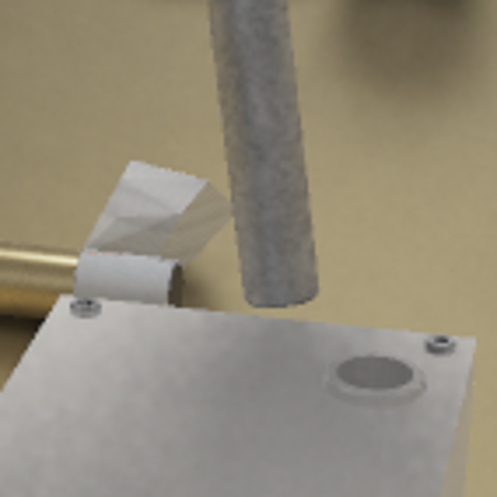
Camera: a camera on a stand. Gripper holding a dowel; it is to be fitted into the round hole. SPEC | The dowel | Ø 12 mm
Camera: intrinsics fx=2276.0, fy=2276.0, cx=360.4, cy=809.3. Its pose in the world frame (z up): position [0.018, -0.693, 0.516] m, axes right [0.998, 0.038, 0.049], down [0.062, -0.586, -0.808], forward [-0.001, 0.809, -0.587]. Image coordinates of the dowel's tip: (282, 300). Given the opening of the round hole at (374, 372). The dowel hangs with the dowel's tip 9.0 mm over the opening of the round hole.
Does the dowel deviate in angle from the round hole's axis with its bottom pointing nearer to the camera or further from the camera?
nearer
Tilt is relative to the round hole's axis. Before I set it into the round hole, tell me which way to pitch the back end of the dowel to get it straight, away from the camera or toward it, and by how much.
Toward the camera by 11°
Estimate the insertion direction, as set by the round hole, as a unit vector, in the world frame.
[0.00, 0.00, -1.00]
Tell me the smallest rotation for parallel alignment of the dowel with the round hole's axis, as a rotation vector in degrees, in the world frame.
[10, 9, 0]
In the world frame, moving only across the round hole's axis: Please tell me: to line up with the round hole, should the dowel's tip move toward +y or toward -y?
-y
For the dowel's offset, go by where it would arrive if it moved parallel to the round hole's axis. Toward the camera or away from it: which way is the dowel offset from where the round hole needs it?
Away
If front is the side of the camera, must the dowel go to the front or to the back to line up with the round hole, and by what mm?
To the front, 5.4 mm.
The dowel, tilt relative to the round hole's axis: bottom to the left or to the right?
right
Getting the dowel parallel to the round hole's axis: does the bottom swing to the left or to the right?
left
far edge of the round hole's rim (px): (375, 356)
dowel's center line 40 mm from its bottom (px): (251, 34)
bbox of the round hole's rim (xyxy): [336, 356, 413, 389]
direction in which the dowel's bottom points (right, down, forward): [0.10, 0.90, 0.43]
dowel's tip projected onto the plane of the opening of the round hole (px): (280, 353)
